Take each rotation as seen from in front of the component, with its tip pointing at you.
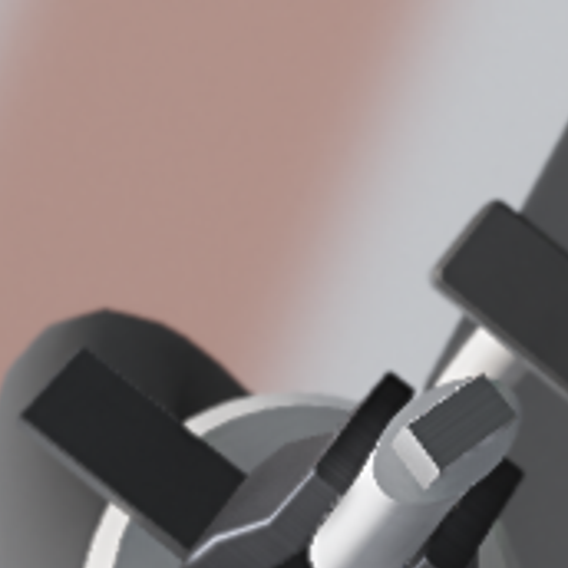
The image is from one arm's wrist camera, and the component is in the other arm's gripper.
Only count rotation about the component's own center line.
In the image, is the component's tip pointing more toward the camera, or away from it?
Toward

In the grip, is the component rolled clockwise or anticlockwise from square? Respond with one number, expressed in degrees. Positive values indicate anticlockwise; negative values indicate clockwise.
-17.4
